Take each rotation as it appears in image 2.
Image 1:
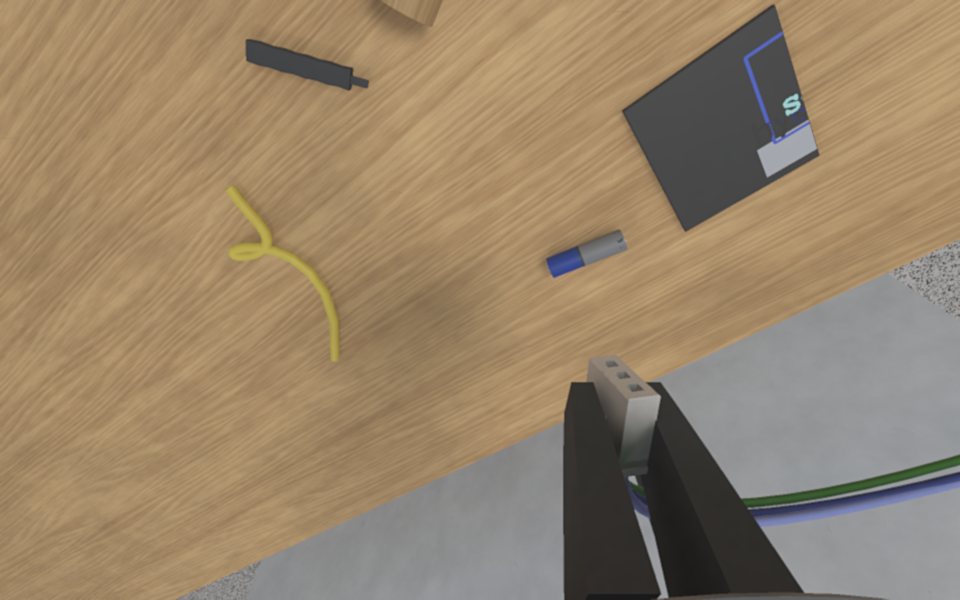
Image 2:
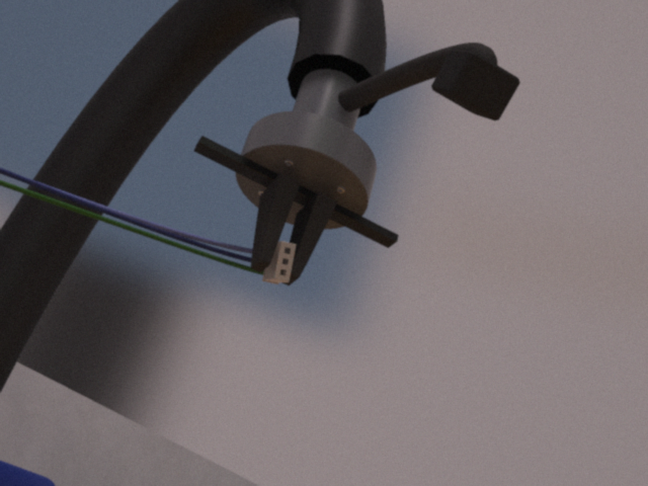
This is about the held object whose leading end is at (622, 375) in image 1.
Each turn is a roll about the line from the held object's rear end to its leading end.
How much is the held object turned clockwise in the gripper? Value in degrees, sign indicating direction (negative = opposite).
-12
